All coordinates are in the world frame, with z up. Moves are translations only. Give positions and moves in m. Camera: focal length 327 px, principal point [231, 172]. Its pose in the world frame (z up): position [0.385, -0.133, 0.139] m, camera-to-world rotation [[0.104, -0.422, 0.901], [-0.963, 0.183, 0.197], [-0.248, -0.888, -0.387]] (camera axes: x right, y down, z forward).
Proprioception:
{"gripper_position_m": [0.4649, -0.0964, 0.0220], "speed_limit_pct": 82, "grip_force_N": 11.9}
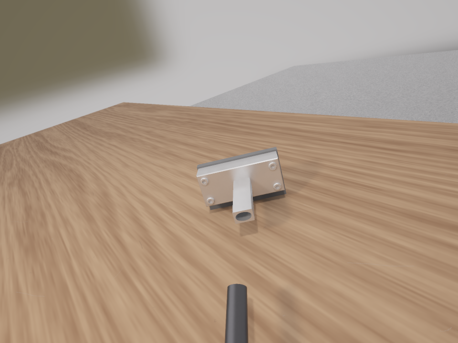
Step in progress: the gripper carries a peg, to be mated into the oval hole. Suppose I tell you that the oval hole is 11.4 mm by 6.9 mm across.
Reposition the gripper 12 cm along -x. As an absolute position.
[0.3449, -0.0964, 0.0220]
